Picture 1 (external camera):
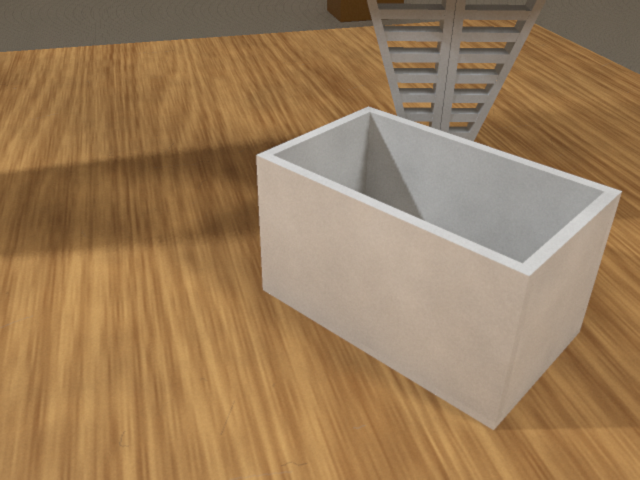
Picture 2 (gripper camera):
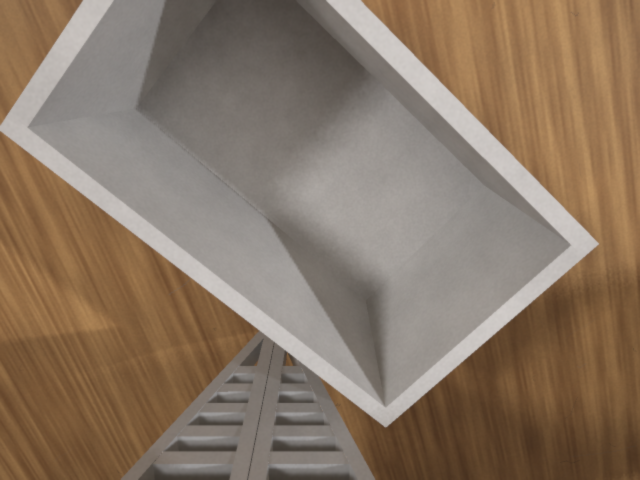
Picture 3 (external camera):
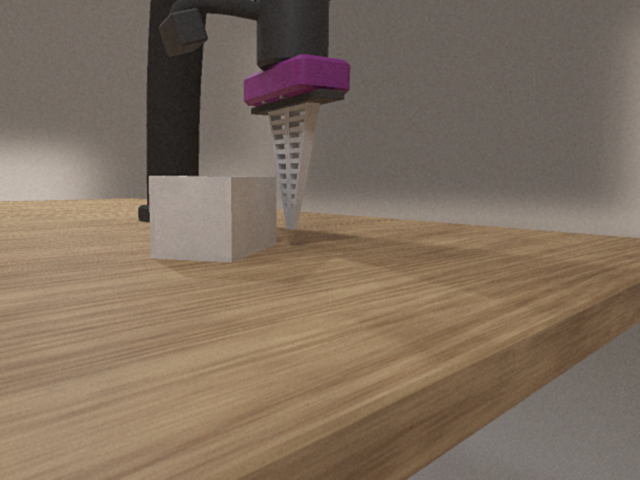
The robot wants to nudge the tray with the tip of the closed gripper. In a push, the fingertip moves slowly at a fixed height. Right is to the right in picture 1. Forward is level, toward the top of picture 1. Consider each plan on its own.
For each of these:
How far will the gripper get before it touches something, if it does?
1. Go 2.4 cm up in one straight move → All the way
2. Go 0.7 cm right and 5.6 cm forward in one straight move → All the way
